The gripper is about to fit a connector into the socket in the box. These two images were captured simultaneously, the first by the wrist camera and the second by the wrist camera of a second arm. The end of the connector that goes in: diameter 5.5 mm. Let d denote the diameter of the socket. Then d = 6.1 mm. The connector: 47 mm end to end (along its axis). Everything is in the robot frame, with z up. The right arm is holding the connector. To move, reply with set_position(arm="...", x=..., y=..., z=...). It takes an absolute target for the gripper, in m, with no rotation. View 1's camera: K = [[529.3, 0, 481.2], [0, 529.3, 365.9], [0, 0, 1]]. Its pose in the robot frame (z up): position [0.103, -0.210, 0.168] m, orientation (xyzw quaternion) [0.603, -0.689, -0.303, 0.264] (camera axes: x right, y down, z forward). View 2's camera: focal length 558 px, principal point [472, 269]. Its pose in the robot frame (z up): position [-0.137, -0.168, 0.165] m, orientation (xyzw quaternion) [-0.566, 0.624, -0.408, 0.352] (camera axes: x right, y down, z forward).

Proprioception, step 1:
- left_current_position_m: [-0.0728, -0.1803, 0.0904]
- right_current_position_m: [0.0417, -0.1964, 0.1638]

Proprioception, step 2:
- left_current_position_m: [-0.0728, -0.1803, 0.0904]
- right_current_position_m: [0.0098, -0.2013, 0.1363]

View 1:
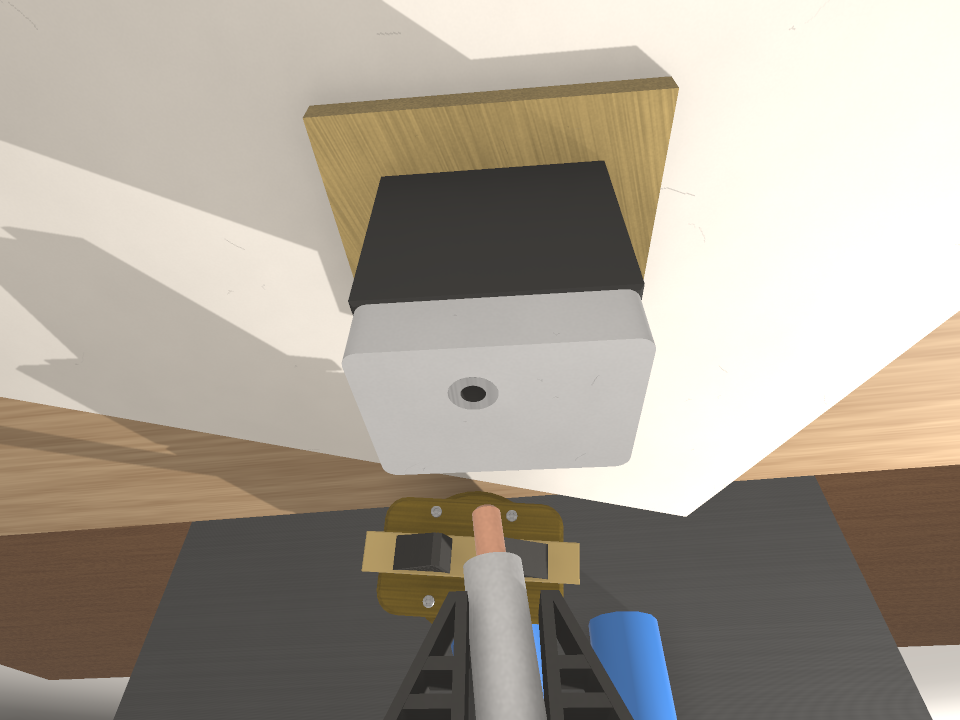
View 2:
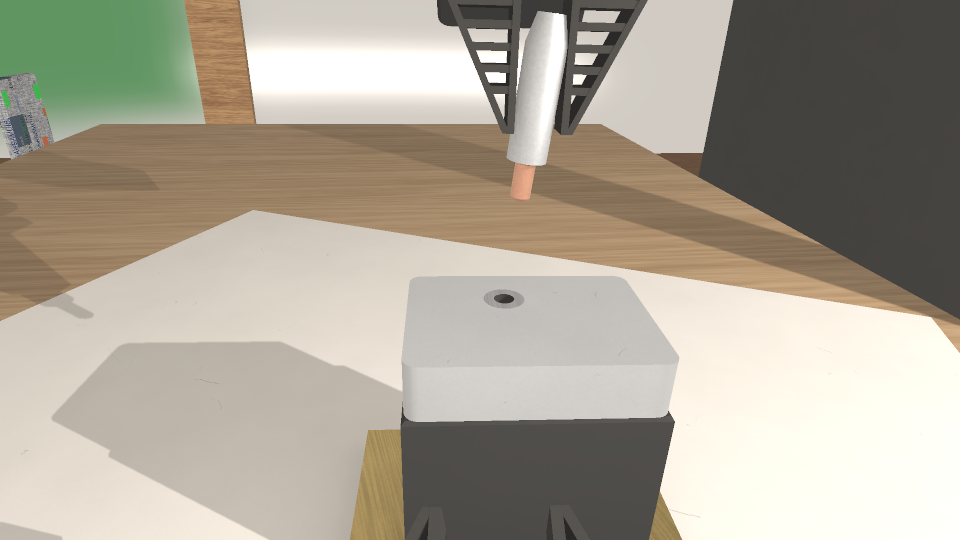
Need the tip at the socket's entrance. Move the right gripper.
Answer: set_position(arm="right", x=0.0089, y=-0.1983, z=0.1060)
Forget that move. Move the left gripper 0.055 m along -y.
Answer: set_position(arm="left", x=-0.0728, y=-0.2353, z=0.0904)
